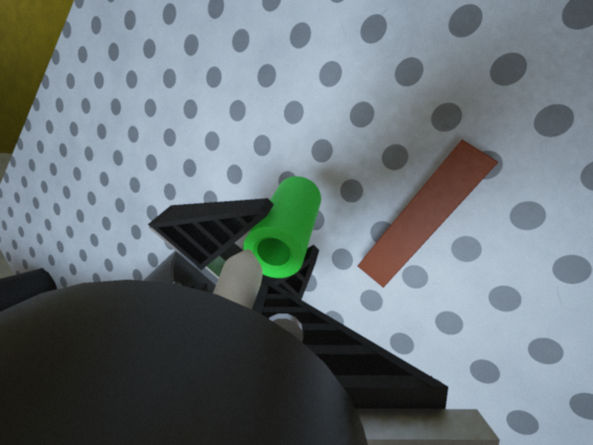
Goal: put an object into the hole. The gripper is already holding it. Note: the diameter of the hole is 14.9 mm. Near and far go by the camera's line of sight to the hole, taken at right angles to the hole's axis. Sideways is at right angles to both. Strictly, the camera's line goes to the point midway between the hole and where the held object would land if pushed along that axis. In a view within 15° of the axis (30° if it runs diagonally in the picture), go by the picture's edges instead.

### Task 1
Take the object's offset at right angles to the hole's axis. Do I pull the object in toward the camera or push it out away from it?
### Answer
Push it out away from the camera, 1.8 mm.
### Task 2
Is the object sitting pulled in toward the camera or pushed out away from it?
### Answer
Pulled in toward the camera, 1.8 mm.
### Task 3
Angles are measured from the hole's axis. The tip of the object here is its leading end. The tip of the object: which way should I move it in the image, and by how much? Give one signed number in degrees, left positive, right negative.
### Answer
-8°
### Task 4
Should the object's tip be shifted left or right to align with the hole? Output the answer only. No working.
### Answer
right
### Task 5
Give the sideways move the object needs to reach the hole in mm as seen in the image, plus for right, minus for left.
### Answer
+9.3 mm
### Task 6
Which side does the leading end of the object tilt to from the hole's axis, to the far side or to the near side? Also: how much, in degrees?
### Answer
11 deg to the far side
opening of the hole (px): [272, 254]
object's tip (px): [248, 253]
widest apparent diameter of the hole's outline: 35 px
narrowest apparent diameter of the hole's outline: 27 px
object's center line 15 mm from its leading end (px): [241, 274]
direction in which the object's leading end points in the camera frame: [0.00, -0.42, 0.91]
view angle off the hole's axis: 40 deg
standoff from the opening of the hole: 8.2 mm
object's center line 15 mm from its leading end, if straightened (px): [233, 277]
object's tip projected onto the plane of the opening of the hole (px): [254, 241]
